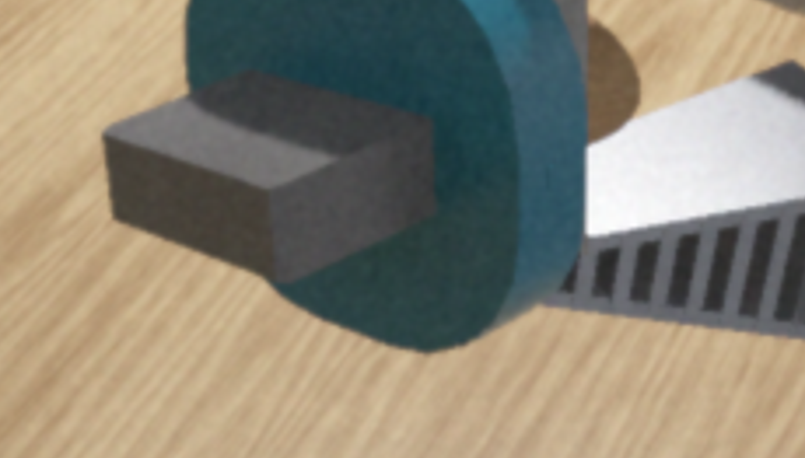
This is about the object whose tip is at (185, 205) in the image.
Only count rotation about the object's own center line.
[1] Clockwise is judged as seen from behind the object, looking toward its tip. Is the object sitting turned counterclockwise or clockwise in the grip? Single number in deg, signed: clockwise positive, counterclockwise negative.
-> +11

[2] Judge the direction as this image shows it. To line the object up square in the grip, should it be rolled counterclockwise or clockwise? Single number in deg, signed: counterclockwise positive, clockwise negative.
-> -11
